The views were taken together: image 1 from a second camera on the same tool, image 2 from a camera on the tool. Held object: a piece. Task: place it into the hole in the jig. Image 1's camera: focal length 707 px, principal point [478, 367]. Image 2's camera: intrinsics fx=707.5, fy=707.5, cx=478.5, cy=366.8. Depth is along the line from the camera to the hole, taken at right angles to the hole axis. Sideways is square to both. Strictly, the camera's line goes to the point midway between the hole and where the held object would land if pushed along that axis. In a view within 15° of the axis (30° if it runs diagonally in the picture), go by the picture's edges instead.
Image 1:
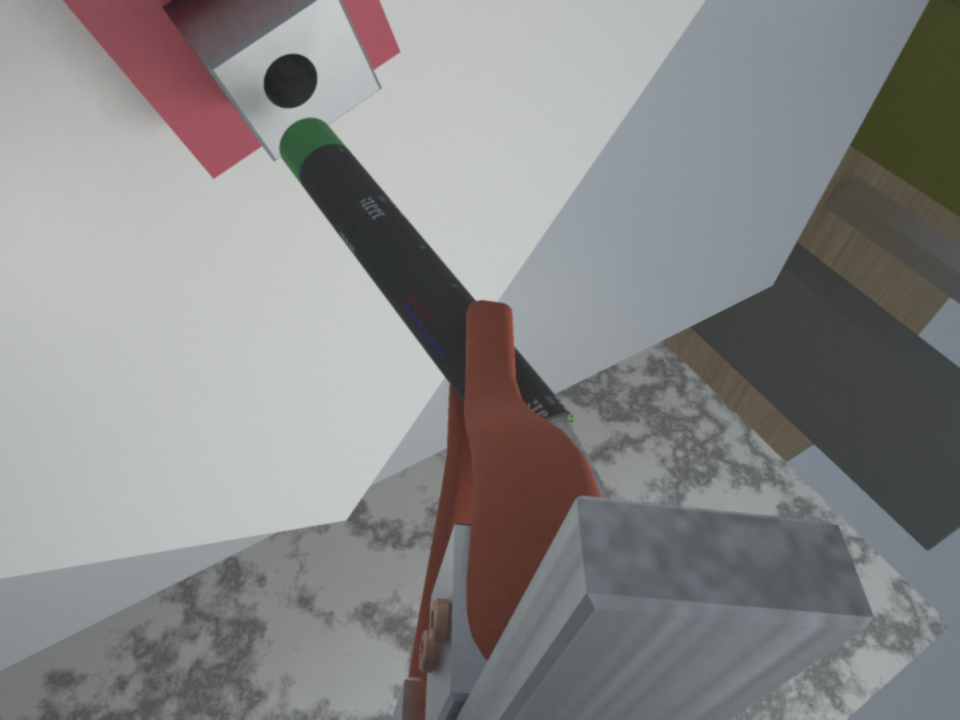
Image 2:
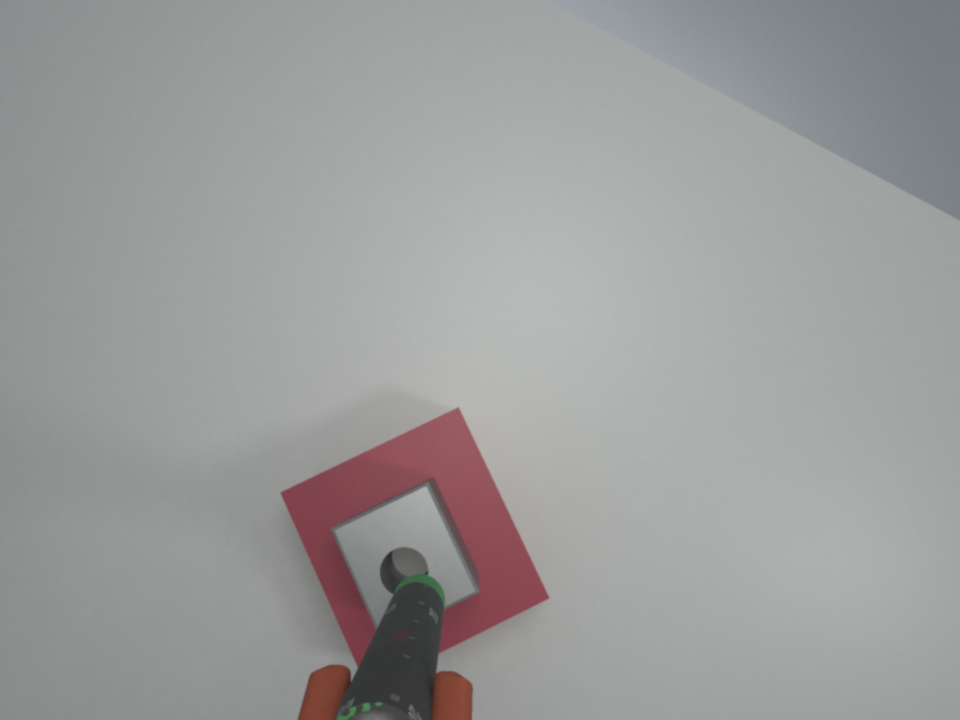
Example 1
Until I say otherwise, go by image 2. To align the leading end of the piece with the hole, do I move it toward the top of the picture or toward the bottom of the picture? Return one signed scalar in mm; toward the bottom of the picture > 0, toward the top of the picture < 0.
-4
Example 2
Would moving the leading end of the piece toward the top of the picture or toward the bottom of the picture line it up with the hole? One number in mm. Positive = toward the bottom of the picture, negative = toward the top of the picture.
-4
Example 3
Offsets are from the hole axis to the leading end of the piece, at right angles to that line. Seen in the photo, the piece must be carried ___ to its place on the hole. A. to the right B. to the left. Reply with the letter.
B
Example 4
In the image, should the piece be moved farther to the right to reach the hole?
No
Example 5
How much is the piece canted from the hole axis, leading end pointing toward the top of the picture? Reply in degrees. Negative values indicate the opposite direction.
-0.2
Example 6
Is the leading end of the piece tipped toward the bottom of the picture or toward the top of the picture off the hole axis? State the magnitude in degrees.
Down, 0.2 degrees
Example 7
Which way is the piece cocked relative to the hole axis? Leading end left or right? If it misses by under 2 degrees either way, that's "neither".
neither
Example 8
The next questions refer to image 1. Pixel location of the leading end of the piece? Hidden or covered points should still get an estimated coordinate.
[304, 141]
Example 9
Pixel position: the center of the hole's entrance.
[291, 81]
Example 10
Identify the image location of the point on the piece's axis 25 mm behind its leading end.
[353, 202]
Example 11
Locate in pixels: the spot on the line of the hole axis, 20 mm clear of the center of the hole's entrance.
[326, 123]
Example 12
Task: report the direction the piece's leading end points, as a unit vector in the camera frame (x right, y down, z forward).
[-0.54, -0.69, 0.49]
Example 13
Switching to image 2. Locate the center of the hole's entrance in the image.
[404, 571]
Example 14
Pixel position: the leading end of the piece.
[419, 599]
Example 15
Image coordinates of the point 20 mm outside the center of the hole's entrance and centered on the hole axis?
[396, 585]
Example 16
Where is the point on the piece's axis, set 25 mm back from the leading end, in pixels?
[412, 622]
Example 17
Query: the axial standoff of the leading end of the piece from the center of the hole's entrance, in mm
17 mm
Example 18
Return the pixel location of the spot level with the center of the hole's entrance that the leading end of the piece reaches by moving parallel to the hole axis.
[423, 586]
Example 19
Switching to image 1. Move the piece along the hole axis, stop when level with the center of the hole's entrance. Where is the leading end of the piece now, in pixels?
[276, 106]
